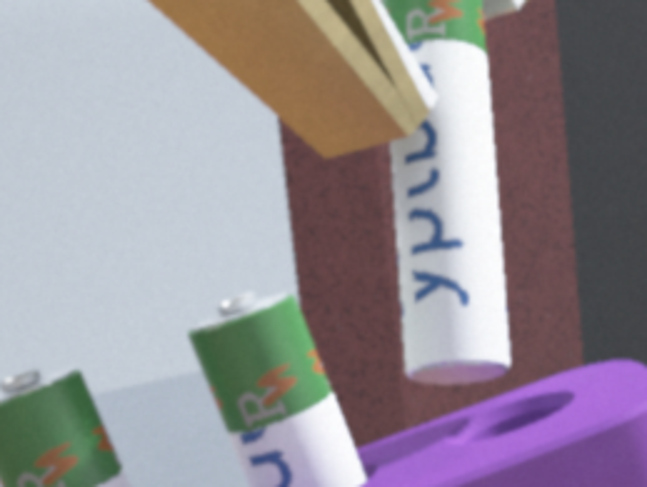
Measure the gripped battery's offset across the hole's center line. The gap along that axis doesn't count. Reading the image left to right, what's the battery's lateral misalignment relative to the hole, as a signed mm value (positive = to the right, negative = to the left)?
-3 mm
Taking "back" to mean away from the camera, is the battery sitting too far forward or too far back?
too far back
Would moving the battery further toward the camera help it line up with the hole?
Yes
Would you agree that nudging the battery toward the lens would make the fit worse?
No
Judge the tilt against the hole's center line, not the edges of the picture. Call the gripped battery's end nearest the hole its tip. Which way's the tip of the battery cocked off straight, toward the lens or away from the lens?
Toward
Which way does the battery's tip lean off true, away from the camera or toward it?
Toward
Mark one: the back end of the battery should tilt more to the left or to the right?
left
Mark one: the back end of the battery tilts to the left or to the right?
right
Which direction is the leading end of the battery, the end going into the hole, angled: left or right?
left
